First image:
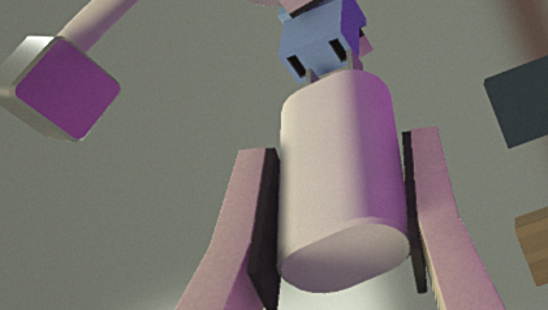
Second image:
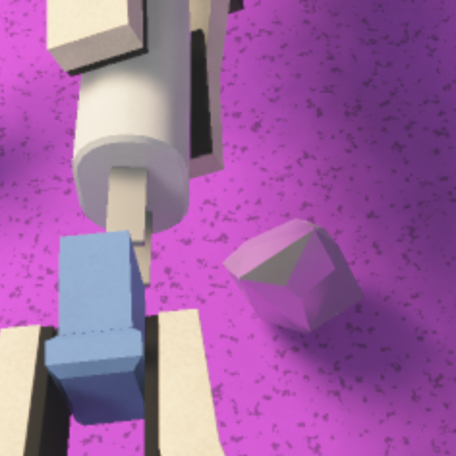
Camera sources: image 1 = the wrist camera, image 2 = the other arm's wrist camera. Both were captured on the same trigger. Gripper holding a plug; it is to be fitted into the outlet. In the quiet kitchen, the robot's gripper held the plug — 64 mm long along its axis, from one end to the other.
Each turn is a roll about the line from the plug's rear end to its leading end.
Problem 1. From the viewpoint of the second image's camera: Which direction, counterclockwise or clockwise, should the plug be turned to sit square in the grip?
counterclockwise
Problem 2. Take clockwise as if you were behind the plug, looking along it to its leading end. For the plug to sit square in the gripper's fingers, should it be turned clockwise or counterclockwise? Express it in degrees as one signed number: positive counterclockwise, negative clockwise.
-21
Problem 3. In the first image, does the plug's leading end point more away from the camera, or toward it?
away
